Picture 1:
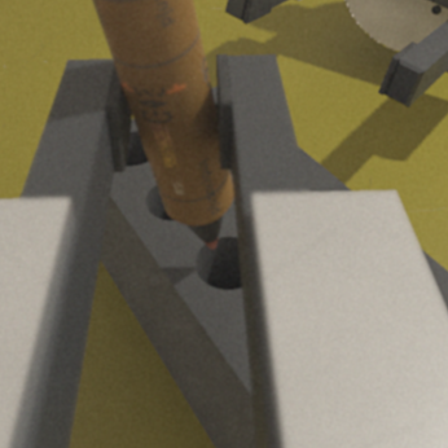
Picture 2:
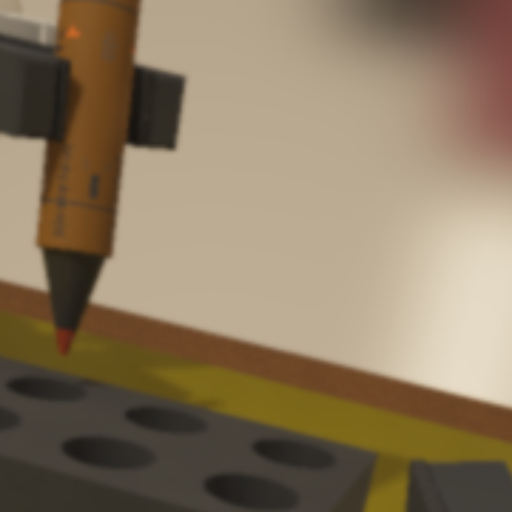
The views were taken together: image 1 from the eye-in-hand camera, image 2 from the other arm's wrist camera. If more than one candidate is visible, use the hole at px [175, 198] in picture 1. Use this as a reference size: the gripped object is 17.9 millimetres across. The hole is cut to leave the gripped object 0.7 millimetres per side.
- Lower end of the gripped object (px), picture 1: (212,246)
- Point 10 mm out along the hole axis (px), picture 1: (173,175)
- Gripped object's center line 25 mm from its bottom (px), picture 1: (197,192)
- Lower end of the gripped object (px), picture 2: (63,355)
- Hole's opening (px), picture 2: (166,420)
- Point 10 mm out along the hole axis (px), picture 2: (172,377)
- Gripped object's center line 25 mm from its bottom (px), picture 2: (74,246)
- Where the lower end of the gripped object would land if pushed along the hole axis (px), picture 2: (60,387)
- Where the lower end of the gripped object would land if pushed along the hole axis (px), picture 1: (214,265)
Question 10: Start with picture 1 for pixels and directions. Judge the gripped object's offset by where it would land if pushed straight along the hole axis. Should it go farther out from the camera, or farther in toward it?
Farther out from the camera, 28.2 mm.
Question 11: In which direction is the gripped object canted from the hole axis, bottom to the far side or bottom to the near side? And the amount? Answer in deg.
8.9 degrees to the far side
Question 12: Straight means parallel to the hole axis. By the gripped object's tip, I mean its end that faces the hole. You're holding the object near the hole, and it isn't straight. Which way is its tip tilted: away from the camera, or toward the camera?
away
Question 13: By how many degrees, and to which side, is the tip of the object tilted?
6.8° to the right
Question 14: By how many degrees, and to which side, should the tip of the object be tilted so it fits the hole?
6.8° to the left
